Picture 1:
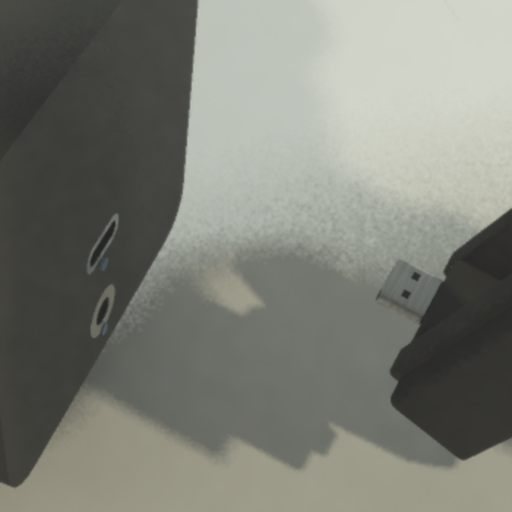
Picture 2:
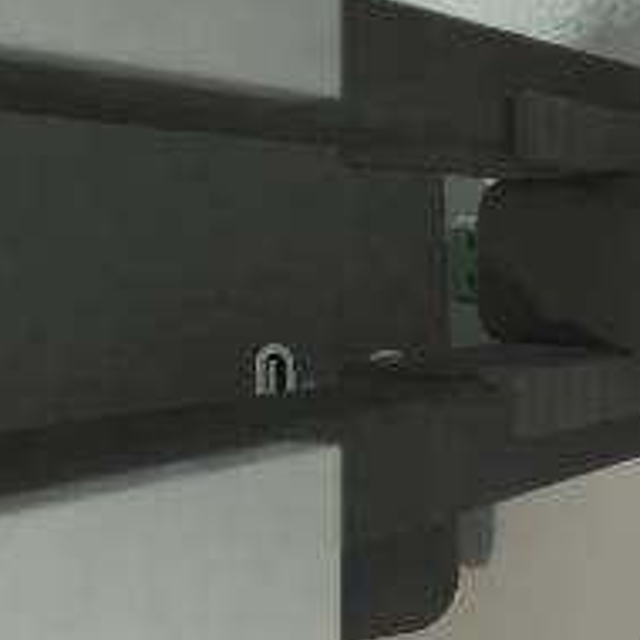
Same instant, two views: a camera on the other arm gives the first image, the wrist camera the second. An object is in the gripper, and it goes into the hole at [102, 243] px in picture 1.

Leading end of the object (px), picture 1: (386, 279)
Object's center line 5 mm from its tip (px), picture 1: (419, 296)
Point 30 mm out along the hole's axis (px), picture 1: (306, 314)
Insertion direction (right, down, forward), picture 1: [-0.93, -0.33, 0.19]
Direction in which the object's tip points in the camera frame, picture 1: [-0.87, -0.47, 0.16]
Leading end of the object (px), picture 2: (458, 260)
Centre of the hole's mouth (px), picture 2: (275, 389)
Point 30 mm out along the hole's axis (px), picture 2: (413, 378)
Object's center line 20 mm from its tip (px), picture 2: (608, 262)
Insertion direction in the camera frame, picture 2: [-0.66, 0.11, 0.74]
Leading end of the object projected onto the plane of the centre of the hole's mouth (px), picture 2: (275, 295)
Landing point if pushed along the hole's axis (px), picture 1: (134, 194)
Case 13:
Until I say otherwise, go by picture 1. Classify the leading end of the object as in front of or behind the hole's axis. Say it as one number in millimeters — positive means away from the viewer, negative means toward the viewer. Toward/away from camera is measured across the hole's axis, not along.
8
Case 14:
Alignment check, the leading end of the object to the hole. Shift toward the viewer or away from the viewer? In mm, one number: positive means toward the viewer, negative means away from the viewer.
8
